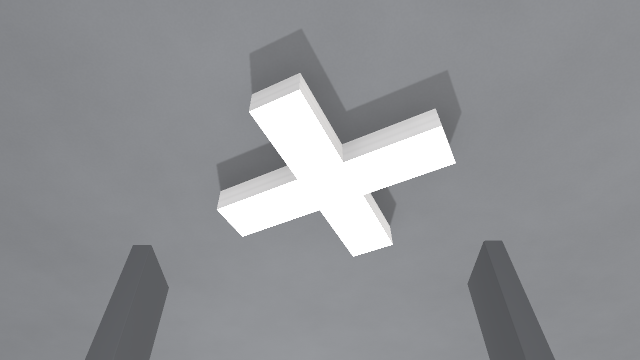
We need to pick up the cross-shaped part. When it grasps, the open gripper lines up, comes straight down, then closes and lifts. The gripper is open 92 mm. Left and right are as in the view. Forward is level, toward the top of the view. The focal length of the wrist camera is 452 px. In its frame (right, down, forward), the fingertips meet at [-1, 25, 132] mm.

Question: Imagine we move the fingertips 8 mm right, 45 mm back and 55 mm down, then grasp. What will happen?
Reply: A finger hits the cross-shaped part on the way in.
